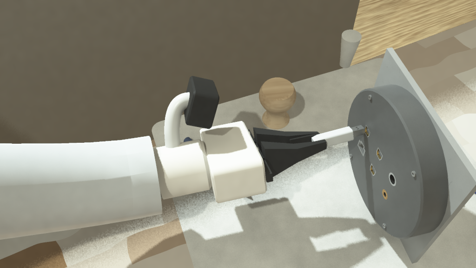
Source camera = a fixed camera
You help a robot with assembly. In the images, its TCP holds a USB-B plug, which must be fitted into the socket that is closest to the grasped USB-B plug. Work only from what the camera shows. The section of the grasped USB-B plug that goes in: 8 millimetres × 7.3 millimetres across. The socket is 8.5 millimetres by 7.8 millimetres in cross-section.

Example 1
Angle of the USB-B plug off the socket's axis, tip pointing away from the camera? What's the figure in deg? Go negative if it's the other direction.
-4

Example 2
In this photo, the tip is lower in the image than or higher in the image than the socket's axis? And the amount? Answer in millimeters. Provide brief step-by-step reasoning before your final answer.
Tip at [363, 129], socket at [367, 131]
Gap along the axis ≈ 1.8 mm
Pushed straight in, it lands at [364, 129]
Its miss has a component of 2.5 px up in the image
Scale that way ≈ 1.04 px/mm
Offset = 2.5 / 1.04 = 2.4 mm
Answer: 2.4 mm higher

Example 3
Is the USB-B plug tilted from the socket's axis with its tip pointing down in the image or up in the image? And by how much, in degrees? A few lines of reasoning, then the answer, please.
Tip at [363, 129]
30 mm back along its center line: [333, 137]
If it were straight, that would be at [334, 135]
The difference has a component of 1.7 px down in the image
At about 1.04 px/mm, that's 1.7 / 1.04 = 1.6 mm
Its rear end leans asin(1.6 / 30) = 3° that way, so its tip points up in the image
Answer: 3° up
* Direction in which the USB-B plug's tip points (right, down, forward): [0.97, -0.25, 0.05]
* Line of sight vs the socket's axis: 67°
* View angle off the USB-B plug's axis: 71°
